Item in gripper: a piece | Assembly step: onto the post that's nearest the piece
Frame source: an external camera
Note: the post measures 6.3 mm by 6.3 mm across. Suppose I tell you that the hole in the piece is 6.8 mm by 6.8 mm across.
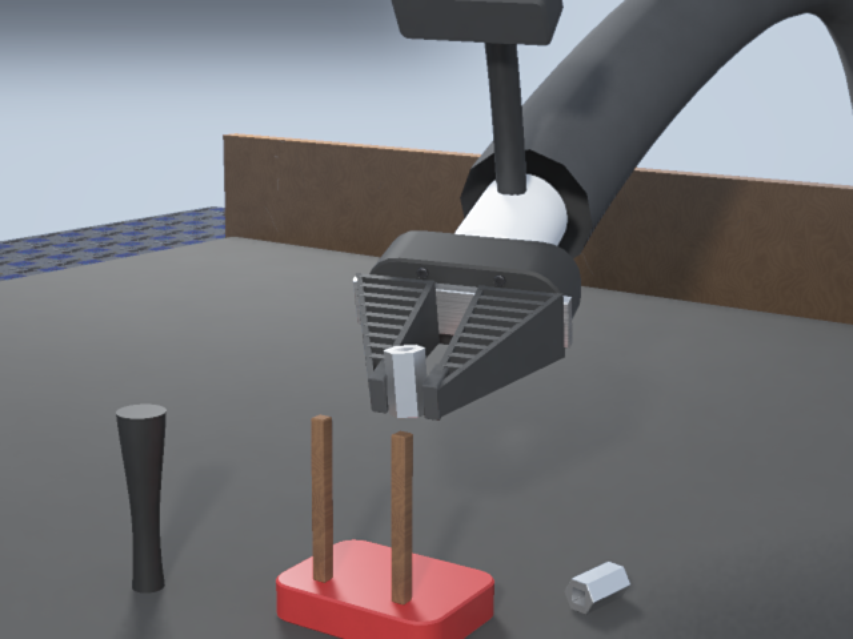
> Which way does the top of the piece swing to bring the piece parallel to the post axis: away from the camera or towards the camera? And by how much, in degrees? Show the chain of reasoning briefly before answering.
Leading end at [409, 413]
20 mm back along its center line: [405, 363]
If it were straight, that would be at [409, 363]
The difference has a component of 0.6 px away from the camera
At about 0.67 px/mm, that's 0.6 / 0.67 = 0.9 mm
Its top leans asin(0.9 / 20) = 3° that way, so its leading end points towards the camera
Final answer: 3° towards

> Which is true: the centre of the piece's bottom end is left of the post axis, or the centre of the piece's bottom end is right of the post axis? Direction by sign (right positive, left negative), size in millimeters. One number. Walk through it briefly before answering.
Leading end at [409, 413], post at [402, 433]
Gap along the axis ≈ 7.3 mm
Pushed straight on, it lands at [409, 432]
Its miss has a component of 7.1 px right
Scale that way ≈ 2.59 px/mm
Offset = 7.1 / 2.59 = 2.7 mm
Final answer: +2.7

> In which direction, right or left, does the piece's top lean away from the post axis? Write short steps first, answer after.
Leading end at [409, 413]
20 mm back along its center line: [405, 363]
If it were straight, that would be at [409, 363]
The difference has a component of 4.1 px left
At about 2.61 px/mm, that's 4.1 / 2.61 = 1.6 mm
Its top leans asin(1.6 / 20) = 5° that way, so its leading end points right
Final answer: Left

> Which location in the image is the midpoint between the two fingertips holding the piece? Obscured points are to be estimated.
[403, 399]

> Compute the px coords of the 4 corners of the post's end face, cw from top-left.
[392, 434], [400, 430], [411, 433], [404, 436]

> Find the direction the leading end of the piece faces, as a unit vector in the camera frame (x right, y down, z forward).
[0.07, 0.98, 0.18]

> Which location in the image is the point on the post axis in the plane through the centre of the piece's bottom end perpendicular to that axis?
[402, 415]
